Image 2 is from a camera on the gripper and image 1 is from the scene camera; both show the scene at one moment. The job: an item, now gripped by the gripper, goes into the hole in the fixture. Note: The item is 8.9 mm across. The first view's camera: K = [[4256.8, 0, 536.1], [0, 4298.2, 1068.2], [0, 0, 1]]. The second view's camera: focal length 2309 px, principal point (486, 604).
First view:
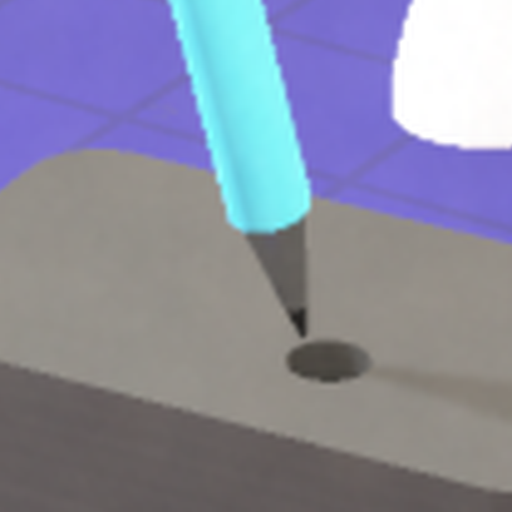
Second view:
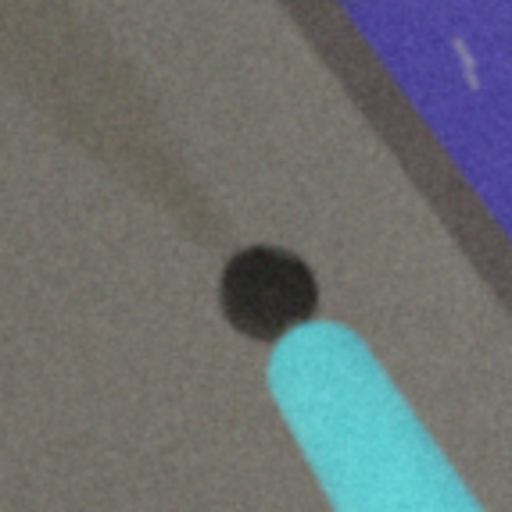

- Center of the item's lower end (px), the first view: (303, 335)
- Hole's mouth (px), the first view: (328, 361)
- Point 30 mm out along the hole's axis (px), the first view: (329, 101)
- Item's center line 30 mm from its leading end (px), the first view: (240, 95)
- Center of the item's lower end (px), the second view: (288, 321)
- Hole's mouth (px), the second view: (268, 293)
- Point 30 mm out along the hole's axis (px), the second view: (235, 392)
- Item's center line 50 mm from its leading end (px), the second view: (405, 508)
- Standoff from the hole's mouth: 2.7 mm
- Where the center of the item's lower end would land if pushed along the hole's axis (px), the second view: (291, 313)
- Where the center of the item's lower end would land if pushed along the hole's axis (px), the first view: (303, 357)

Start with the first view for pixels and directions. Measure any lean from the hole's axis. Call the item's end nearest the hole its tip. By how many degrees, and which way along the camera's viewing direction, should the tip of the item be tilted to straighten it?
6.5° toward the camera

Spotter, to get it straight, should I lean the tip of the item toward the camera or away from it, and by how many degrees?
Toward the camera, 6.5°

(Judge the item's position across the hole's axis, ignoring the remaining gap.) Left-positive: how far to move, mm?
-2.7 mm

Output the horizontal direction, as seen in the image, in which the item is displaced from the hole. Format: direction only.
left

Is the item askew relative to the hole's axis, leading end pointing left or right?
Right

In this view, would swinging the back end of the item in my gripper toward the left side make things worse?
Yes
